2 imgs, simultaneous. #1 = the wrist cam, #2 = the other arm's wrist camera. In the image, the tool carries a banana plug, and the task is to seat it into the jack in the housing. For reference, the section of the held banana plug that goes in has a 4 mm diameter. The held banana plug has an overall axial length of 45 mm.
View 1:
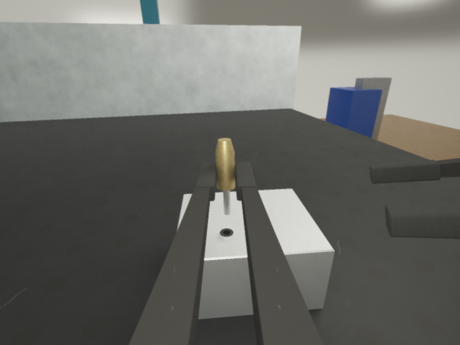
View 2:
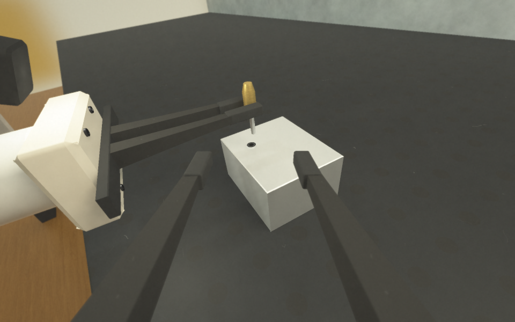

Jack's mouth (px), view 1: x=226, y=232
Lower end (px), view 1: x=227, y=214
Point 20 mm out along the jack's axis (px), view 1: x=225, y=203
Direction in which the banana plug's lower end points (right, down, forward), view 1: [0.03, 0.92, 0.40]
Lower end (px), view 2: x=253, y=133
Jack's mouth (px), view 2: x=251, y=144
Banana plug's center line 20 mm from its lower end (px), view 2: x=251, y=112
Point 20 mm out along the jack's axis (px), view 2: x=248, y=125
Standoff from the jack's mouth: 10.9 mm
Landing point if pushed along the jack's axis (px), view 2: x=254, y=143
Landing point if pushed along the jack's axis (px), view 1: x=227, y=229

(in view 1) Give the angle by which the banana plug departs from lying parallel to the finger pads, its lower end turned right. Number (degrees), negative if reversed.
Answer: 2

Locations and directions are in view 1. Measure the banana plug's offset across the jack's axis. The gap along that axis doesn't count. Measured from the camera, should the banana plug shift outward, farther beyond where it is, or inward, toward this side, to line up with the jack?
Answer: Inward

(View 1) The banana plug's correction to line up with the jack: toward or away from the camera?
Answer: Toward

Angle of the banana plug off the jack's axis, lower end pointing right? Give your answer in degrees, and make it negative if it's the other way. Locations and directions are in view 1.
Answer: 1

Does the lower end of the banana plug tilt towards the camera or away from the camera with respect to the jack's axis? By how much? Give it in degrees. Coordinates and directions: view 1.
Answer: 0°

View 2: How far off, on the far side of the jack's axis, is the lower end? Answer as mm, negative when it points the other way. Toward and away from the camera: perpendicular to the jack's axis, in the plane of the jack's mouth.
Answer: 0.5
